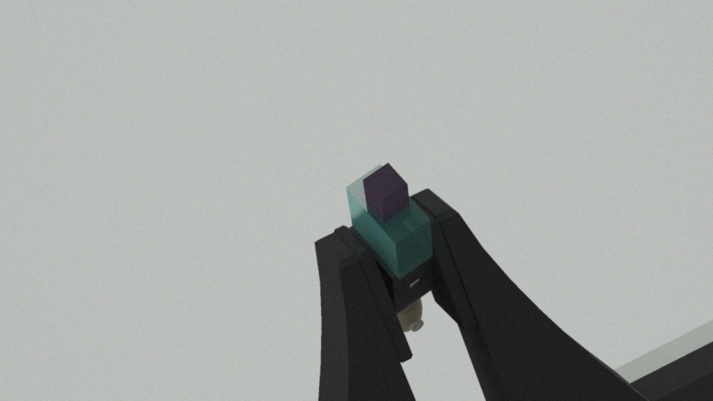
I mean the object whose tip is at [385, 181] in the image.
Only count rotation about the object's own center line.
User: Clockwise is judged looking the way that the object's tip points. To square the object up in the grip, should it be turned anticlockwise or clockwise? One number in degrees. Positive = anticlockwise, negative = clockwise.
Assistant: +10
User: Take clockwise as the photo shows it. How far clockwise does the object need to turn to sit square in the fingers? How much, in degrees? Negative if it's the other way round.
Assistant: +10
